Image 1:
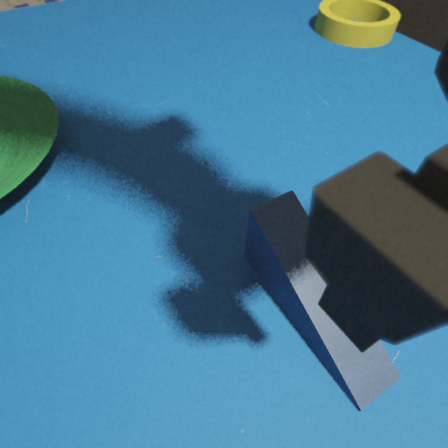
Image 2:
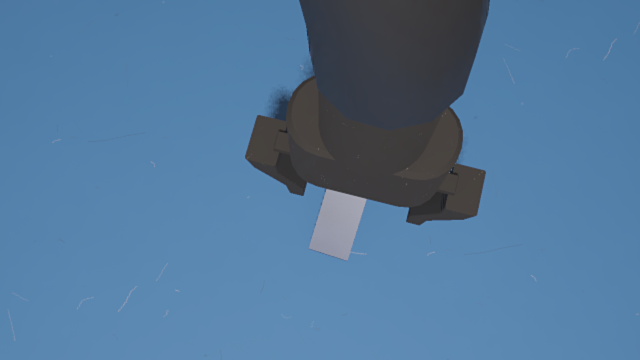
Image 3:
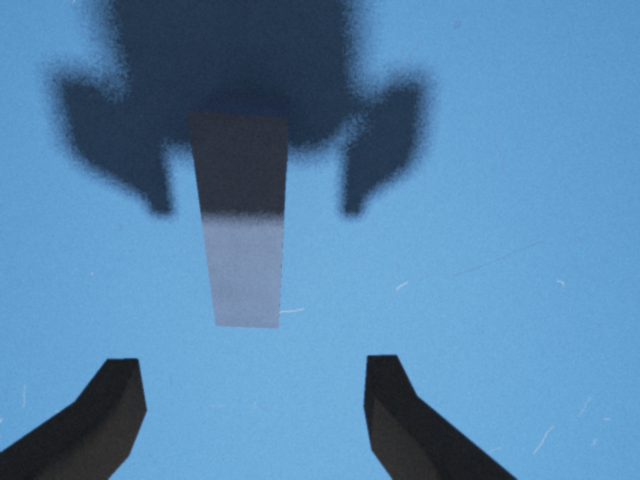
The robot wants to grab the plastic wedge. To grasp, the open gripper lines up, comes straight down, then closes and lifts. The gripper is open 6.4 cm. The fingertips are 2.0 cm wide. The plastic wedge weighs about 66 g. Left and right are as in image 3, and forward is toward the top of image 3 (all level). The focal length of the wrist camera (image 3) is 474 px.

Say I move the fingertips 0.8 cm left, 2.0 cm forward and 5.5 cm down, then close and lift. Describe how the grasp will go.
It's held firmly, and lifts cleanly.

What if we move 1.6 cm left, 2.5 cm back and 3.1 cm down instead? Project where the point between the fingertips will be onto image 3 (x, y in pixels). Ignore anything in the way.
(221, 381)

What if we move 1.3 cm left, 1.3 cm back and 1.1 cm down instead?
(220, 394)

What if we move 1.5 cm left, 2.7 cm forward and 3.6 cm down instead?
(214, 248)

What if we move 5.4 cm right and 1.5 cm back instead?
(435, 416)

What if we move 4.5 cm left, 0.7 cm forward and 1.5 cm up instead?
(70, 408)

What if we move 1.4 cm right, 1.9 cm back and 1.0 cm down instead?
(302, 405)

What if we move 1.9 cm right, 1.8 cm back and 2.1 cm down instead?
(316, 381)
